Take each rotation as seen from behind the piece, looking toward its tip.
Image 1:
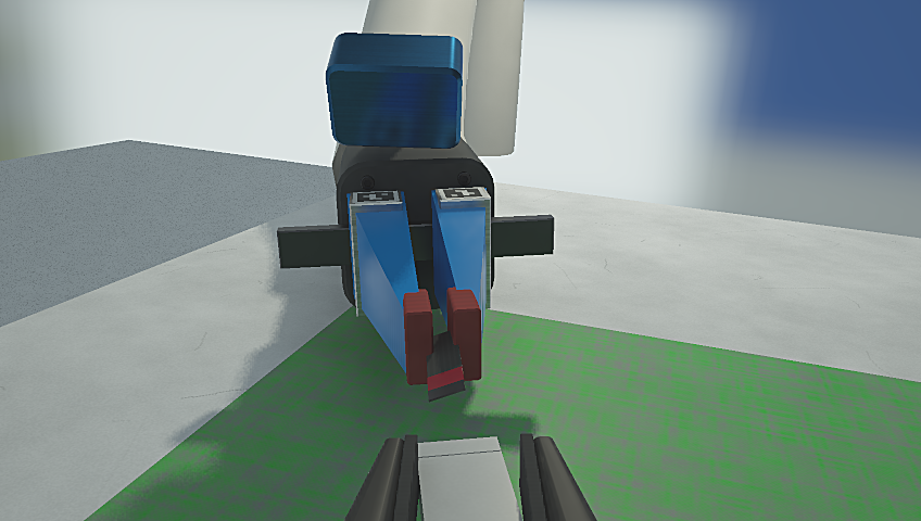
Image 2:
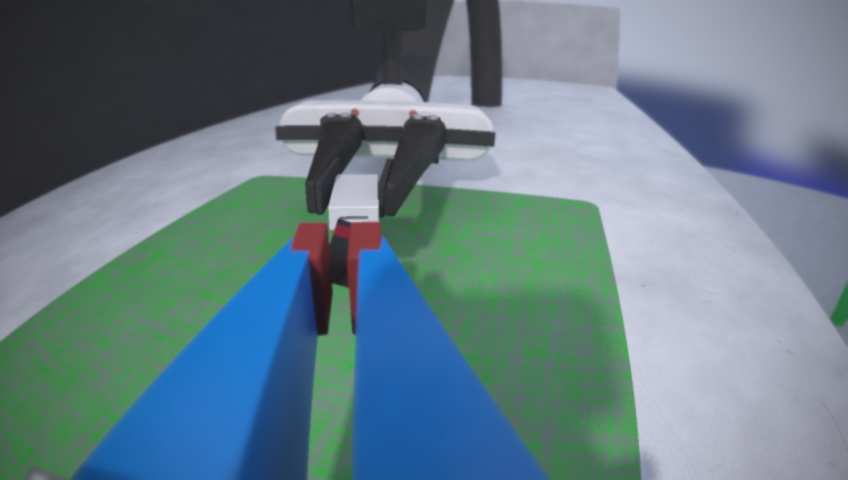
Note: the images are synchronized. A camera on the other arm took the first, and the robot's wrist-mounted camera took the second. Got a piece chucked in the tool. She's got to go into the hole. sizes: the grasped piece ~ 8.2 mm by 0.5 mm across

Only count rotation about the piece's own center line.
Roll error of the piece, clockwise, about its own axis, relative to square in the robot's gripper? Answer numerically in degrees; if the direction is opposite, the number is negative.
17.7

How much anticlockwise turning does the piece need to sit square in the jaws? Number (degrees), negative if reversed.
17.7
